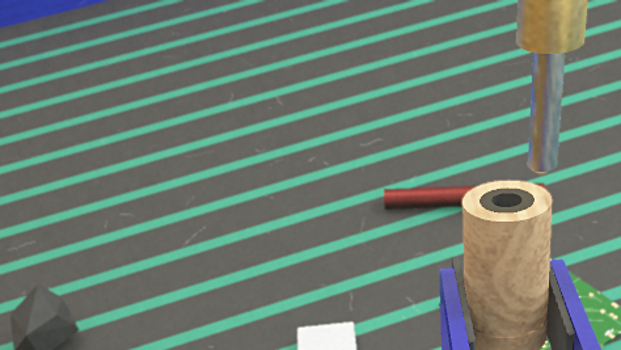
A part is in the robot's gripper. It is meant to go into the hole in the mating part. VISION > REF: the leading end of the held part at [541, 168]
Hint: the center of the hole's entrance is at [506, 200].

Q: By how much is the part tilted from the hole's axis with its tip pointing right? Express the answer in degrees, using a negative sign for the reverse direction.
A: -2
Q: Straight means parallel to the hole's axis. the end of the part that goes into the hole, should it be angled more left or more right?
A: right
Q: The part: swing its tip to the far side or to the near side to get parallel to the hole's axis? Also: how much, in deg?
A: Near side, 2 deg
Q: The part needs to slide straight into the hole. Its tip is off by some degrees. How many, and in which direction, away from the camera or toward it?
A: 2 degrees, away from the camera.
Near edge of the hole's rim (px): [506, 207]
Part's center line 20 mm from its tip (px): [551, 25]
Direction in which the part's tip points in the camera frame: [0.08, 0.77, 0.63]
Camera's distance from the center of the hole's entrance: 14.5 cm
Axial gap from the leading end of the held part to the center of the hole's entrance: 0.0045 m
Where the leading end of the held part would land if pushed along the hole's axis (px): [541, 198]
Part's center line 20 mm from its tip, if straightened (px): [546, 23]
